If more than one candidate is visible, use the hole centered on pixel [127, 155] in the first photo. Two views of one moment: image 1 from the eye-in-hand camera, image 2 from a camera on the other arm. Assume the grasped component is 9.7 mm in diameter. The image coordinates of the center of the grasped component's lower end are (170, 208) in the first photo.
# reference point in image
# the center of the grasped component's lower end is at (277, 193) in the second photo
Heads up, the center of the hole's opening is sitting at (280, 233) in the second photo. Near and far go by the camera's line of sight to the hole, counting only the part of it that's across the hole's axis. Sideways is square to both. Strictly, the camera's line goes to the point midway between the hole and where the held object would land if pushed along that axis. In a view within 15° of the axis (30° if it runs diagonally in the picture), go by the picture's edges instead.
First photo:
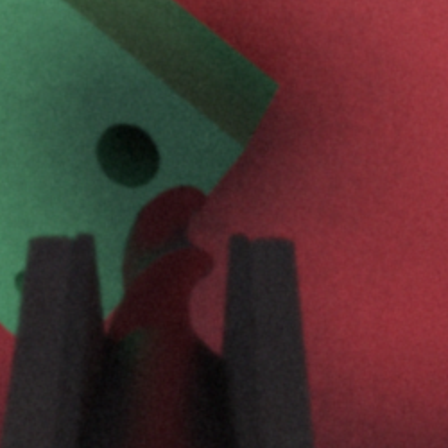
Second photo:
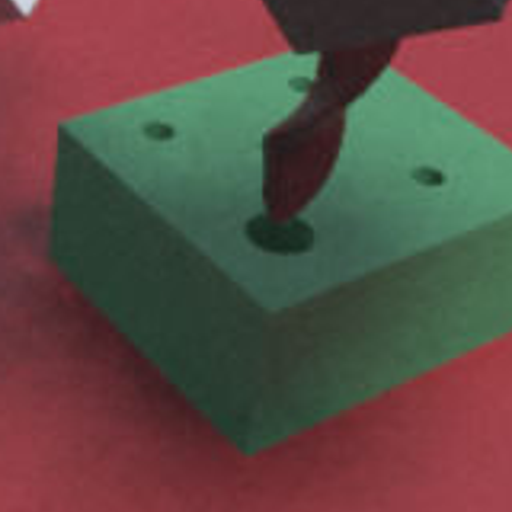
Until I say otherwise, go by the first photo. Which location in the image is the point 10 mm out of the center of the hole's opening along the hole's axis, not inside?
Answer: (102, 186)

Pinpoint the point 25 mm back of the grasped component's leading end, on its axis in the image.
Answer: (167, 275)

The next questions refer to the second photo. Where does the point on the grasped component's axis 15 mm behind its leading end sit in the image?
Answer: (311, 125)

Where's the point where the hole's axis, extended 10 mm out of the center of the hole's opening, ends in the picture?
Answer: (289, 174)

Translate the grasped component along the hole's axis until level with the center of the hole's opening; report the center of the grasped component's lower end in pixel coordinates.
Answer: (263, 279)

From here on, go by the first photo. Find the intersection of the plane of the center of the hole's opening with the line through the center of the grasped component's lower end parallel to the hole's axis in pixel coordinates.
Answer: (200, 161)

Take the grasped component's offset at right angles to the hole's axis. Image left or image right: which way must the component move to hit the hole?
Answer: Image left

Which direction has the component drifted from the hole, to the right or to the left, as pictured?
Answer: It has drifted to the right.

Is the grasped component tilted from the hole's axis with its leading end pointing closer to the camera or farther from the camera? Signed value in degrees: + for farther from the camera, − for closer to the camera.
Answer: 20

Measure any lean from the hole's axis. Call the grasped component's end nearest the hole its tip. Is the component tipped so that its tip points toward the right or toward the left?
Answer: Its tip points toward the left.

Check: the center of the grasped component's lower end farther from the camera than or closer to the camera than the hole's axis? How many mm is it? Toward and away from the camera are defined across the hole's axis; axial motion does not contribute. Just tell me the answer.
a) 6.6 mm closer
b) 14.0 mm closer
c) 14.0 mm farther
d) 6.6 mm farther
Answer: a

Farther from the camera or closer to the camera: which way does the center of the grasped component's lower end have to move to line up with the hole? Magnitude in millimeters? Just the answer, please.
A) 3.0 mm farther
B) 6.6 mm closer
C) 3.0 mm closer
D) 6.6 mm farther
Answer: D
